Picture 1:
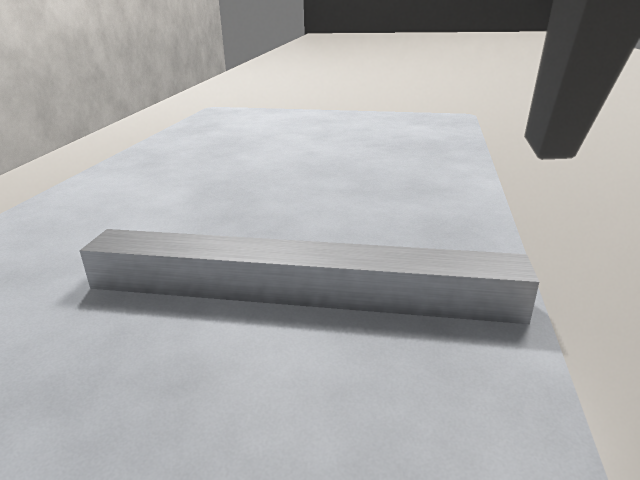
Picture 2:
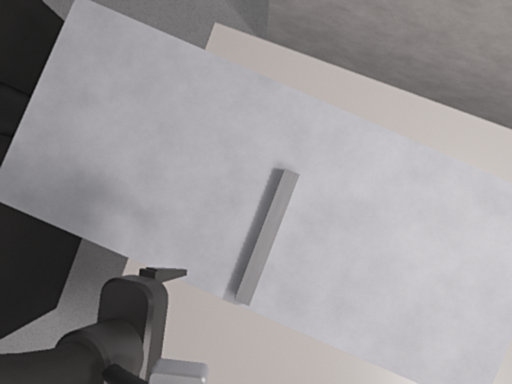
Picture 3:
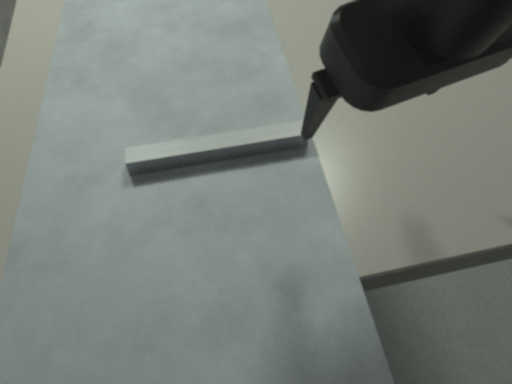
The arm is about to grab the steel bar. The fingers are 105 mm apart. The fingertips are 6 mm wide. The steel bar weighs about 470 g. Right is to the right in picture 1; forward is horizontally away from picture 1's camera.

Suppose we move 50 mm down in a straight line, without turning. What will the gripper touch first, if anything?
Nothing
